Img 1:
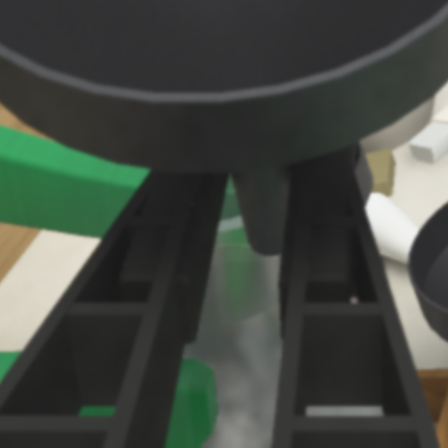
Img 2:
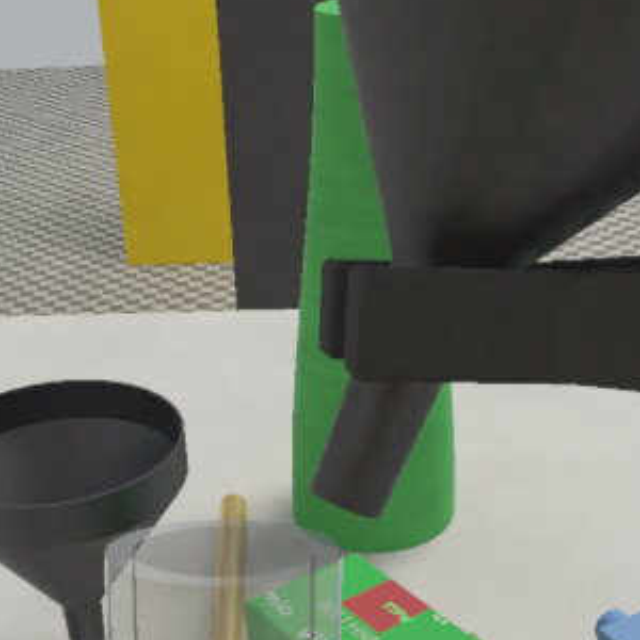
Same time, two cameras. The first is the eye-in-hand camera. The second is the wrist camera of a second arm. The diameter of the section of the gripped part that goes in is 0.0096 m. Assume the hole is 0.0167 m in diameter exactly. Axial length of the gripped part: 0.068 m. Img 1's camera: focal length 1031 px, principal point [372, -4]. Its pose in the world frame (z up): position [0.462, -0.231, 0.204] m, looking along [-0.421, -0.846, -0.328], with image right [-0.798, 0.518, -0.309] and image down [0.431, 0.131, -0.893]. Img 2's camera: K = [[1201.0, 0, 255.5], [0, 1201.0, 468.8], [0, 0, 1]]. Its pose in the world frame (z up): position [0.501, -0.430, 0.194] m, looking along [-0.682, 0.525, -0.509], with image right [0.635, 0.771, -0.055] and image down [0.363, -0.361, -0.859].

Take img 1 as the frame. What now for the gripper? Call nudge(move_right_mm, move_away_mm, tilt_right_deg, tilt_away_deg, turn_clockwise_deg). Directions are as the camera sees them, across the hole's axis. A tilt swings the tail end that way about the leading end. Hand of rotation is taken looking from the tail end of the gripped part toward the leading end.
nudge(-8.2, 14.3, 3, 21, 0)
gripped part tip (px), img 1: [272, 232]
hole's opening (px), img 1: [214, 189]
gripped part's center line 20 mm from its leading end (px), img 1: [261, 153]
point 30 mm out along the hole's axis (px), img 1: [200, 18]
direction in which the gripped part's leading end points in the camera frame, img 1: [0.00, 0.69, 0.73]
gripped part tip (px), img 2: [345, 503]
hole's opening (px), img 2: [223, 549]
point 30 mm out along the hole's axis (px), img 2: [221, 214]
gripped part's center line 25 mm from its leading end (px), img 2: [442, 268]
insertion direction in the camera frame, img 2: [0.00, 0.98, 0.21]
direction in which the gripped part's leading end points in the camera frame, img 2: [-0.37, 0.92, 0.16]
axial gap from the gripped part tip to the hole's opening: 2 mm
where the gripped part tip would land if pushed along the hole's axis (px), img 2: [344, 518]
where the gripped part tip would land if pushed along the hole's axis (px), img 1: [273, 241]
